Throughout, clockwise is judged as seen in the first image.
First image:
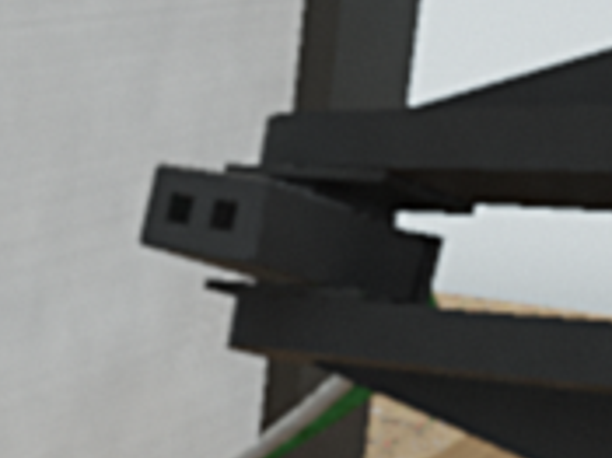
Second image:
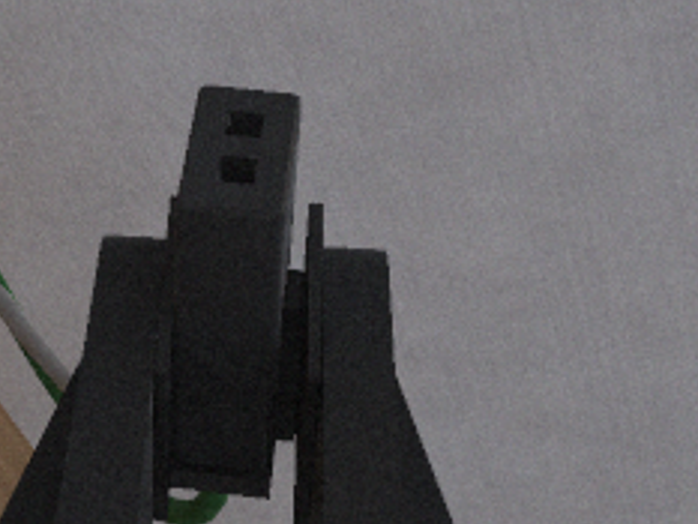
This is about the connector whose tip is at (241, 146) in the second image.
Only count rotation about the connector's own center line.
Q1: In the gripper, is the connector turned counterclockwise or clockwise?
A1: clockwise
